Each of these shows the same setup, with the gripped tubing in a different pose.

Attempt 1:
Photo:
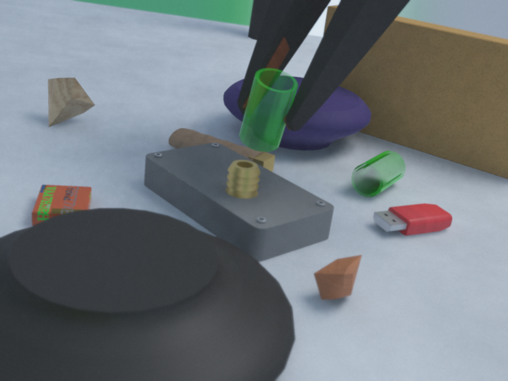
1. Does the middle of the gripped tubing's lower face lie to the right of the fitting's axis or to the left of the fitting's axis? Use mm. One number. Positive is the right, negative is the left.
+5
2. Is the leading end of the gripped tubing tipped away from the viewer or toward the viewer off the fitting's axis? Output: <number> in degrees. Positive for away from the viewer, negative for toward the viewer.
+15.6
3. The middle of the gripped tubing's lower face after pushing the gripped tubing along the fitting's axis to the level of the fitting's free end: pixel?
(256, 163)

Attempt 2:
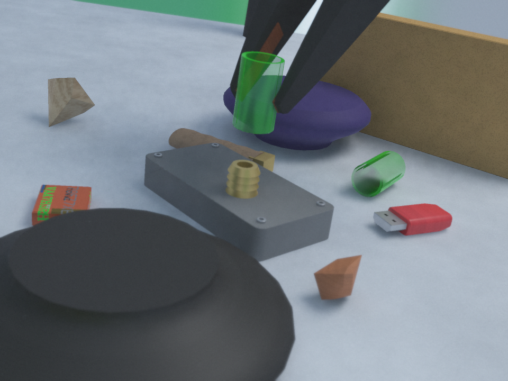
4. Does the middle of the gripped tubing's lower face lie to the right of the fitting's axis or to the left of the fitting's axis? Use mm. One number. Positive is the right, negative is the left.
+1
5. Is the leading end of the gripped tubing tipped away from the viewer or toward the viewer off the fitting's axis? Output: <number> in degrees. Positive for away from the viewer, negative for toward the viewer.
+1.0
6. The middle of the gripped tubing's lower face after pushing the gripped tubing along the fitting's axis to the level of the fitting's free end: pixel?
(248, 163)

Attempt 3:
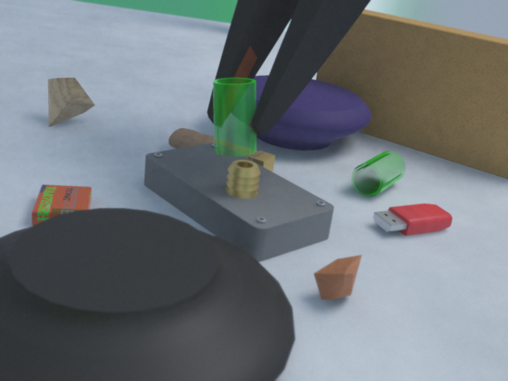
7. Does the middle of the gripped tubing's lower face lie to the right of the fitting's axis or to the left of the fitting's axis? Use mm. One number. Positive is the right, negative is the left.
-5
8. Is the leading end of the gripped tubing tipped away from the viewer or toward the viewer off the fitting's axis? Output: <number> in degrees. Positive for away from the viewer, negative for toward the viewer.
-5.4
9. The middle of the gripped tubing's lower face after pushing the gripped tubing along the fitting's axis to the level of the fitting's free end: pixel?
(234, 165)

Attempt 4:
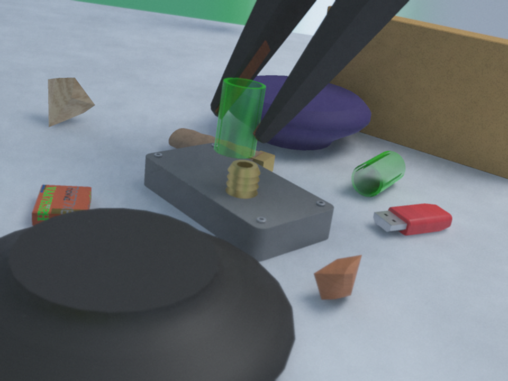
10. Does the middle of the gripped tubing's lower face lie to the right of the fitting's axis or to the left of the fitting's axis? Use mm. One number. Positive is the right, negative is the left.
-5
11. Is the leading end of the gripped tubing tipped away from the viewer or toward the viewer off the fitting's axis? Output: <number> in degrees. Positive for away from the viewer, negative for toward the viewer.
-2.9
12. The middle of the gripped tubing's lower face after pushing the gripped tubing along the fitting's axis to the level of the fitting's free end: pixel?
(233, 163)

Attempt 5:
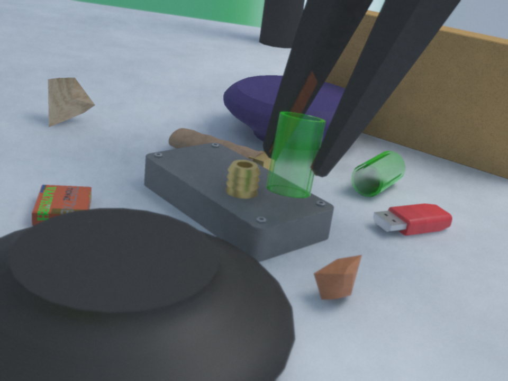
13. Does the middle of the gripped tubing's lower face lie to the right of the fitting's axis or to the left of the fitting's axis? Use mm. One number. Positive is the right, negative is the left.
+19
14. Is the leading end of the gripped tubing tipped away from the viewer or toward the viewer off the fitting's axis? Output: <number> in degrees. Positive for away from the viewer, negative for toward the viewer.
-10.0
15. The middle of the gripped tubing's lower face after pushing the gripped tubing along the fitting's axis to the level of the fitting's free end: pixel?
(287, 195)

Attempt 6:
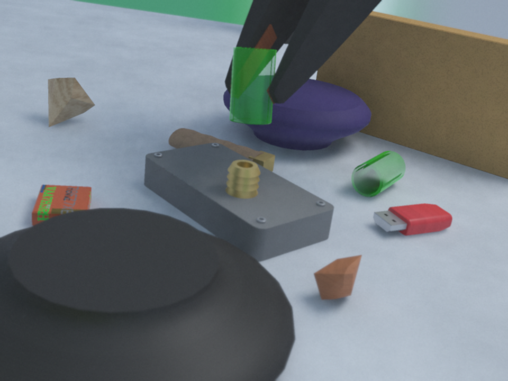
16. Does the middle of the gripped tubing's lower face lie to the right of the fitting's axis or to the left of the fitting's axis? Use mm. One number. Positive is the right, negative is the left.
0
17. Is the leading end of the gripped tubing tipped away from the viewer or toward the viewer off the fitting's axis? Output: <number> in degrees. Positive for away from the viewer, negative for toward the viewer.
-10.3
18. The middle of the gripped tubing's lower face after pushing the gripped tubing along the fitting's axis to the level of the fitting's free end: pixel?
(245, 164)

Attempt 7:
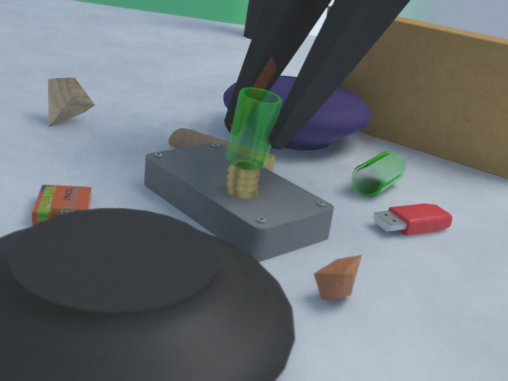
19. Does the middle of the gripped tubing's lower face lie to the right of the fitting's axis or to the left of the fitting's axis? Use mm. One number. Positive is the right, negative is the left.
0
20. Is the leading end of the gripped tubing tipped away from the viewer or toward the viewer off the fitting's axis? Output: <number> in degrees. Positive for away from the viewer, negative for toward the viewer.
+3.1
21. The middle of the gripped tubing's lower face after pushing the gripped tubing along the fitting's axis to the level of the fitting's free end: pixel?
(245, 164)

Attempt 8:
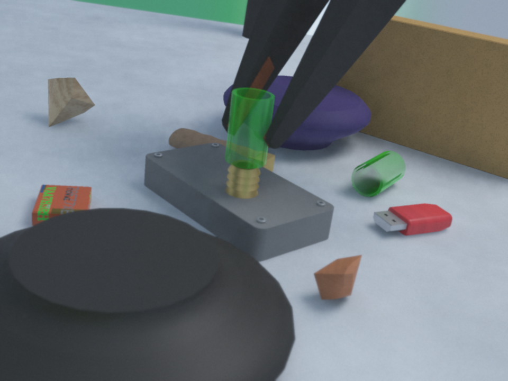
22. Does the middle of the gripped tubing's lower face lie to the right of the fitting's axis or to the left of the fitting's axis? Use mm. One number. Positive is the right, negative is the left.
0
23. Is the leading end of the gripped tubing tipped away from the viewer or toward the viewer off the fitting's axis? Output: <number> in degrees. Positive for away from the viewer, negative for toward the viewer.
0.0
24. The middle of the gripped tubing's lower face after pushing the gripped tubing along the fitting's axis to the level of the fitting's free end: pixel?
(244, 164)
